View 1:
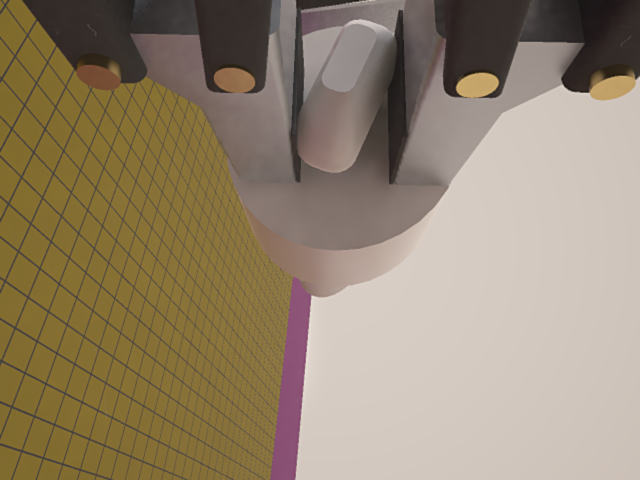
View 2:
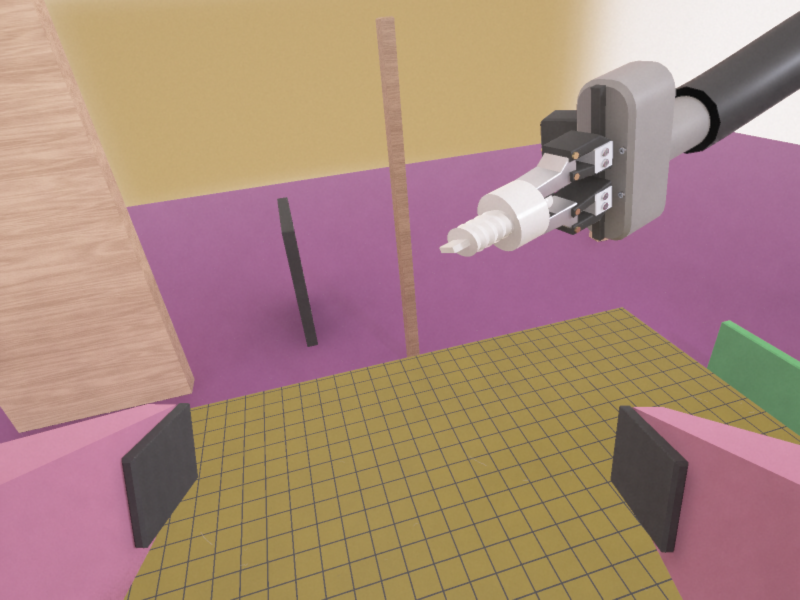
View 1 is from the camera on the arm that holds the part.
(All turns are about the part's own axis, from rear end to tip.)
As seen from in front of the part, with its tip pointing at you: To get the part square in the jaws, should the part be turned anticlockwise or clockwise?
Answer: clockwise
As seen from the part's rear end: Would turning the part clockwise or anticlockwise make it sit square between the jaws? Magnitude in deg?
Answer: 22° anticlockwise
